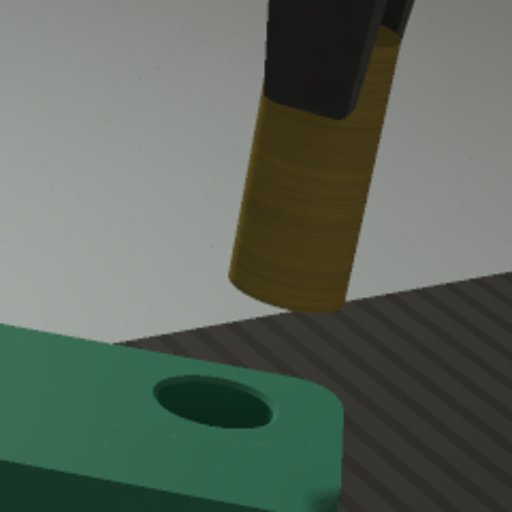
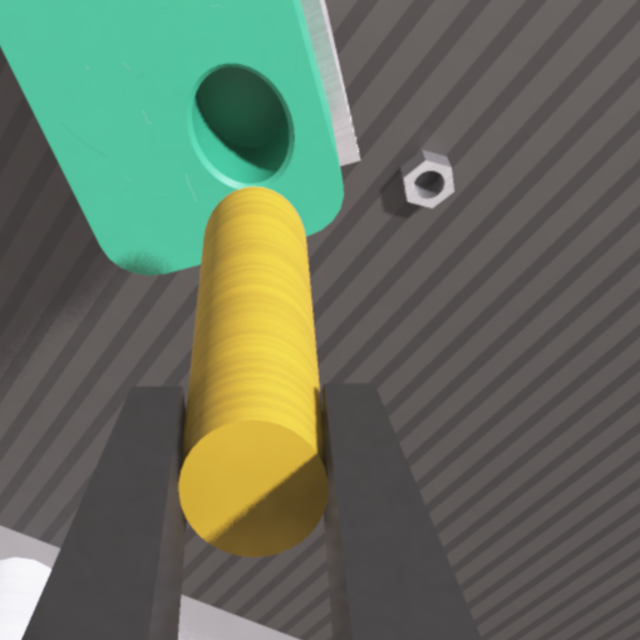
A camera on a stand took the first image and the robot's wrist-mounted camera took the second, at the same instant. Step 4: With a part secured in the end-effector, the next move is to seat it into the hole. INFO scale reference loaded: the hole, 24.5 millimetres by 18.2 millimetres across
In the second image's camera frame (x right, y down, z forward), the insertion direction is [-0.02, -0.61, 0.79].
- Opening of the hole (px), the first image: [215, 401]
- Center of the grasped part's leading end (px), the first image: [286, 288]
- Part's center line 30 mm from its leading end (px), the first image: [313, 151]
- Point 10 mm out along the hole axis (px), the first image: [223, 359]
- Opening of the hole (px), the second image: [241, 130]
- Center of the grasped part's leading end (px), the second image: [254, 249]
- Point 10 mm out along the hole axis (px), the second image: [240, 152]
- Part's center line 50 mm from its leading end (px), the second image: [254, 462]
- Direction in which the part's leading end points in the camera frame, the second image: [-0.02, -0.61, 0.79]
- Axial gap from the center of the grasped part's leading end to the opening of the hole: 29 mm
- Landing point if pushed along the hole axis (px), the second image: [255, 174]
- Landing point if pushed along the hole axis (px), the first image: [261, 410]

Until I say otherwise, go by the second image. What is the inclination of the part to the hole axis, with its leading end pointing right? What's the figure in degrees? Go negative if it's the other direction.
0

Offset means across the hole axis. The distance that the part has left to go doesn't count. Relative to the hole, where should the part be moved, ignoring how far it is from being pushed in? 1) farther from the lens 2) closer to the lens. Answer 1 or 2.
2

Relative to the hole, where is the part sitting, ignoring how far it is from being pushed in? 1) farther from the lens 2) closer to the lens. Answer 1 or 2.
1

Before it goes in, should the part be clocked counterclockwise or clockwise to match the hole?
counterclockwise
